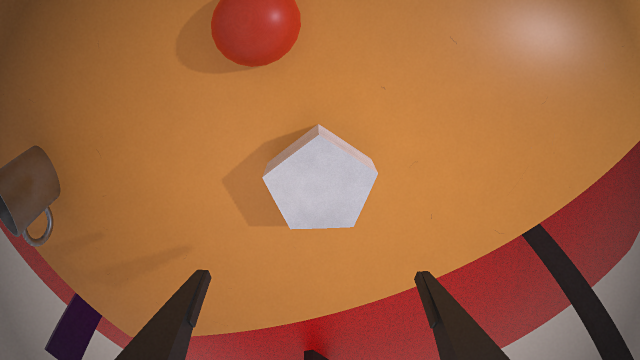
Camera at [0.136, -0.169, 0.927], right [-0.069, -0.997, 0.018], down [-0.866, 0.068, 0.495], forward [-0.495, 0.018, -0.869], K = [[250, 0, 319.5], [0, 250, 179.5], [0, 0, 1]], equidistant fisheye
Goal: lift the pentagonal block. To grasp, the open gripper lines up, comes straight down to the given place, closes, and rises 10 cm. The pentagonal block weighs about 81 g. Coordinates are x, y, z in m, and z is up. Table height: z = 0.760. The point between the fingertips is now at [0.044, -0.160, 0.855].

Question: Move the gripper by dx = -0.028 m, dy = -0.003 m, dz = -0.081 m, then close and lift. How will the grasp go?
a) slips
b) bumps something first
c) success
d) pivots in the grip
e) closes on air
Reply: c

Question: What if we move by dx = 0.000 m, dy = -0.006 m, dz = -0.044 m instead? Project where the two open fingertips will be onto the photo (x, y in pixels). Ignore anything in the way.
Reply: [241, 217] and [403, 218]

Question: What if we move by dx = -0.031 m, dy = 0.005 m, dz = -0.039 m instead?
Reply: [236, 259] and [383, 260]

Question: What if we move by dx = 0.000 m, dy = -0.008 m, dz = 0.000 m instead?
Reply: [225, 274] and [430, 272]

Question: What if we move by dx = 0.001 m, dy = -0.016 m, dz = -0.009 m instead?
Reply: [244, 259] and [438, 255]

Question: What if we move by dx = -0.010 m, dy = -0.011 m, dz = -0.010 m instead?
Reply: [241, 271] and [425, 268]

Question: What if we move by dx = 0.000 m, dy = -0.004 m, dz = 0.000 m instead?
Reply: [218, 273] and [422, 273]

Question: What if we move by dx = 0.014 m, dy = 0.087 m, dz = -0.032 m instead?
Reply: [114, 213] and [244, 223]

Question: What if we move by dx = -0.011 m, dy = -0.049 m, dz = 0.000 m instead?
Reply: [312, 288] and [486, 271]
